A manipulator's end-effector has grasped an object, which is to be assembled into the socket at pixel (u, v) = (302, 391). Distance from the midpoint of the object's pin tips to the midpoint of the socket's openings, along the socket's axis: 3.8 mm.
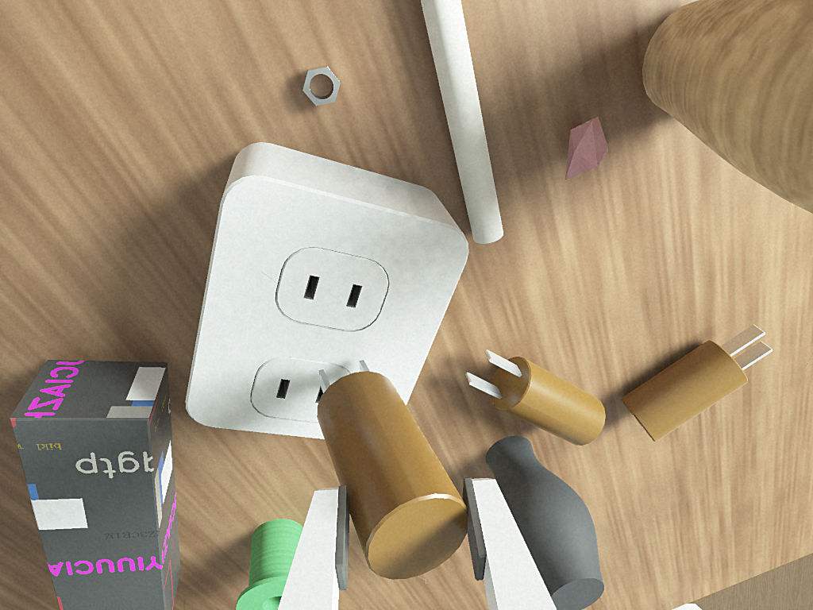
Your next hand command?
Tilt the object's tail end 10° to the left and 4° further from the camera, pivoting on its tip. Turn it 20° clockwise, as seen from its tail end. Shift the object 12.6 mm to the left and 9.0 mm further from the camera. Then slide it straight in.
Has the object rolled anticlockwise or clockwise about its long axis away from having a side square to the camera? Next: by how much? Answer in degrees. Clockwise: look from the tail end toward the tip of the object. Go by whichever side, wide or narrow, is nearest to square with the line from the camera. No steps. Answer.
15° clockwise
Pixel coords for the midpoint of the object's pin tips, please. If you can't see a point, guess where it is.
(342, 372)
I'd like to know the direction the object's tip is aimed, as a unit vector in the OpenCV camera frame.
[-0.35, -0.42, 0.84]
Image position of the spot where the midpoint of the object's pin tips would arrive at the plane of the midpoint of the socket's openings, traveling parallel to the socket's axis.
(341, 365)
